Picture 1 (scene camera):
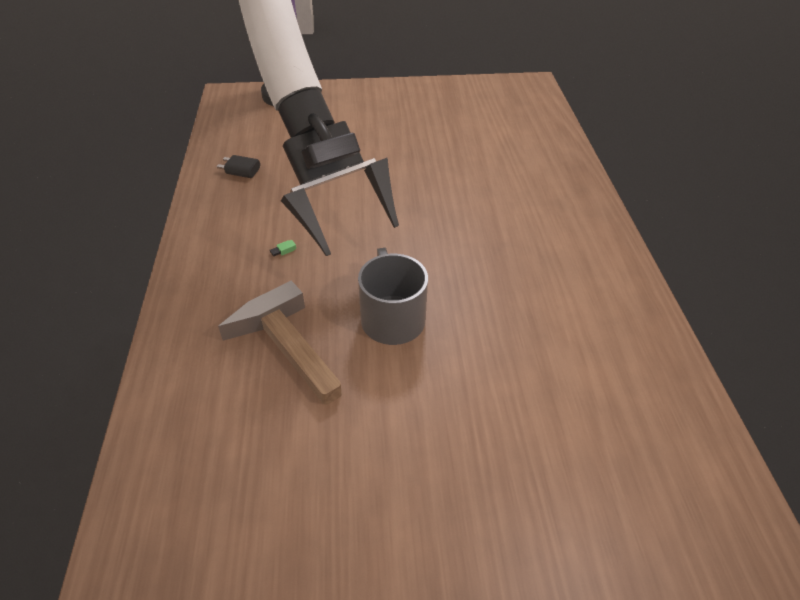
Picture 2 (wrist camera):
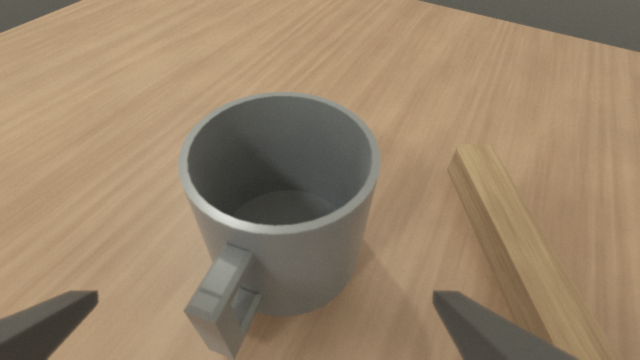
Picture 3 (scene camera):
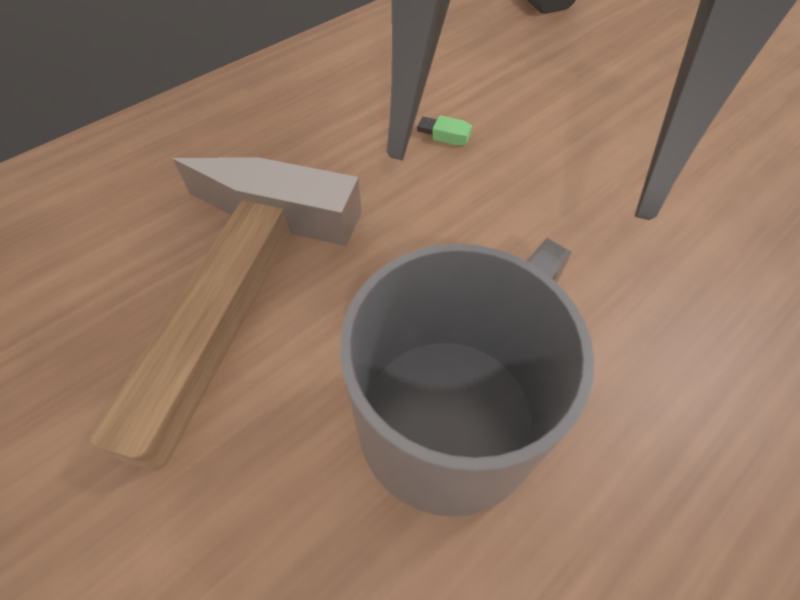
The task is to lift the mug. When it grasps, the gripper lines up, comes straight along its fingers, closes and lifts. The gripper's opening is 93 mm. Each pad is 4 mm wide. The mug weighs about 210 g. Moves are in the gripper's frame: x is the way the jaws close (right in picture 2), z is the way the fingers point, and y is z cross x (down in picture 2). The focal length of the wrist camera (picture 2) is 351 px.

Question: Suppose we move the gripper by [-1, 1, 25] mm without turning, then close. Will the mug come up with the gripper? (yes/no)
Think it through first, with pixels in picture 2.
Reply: Open fingertips: [136, 264] and [403, 265]
Their height above the table: 69 mm
Way in: clear.
Between the pads: nothing. They close 3 mm to the side of it.
Answer: no

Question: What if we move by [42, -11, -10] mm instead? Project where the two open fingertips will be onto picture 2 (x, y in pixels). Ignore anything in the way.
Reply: [247, 275] and [612, 276]

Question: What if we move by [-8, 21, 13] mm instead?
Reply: [102, 339] and [391, 337]

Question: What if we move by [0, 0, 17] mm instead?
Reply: [129, 270] and [414, 271]
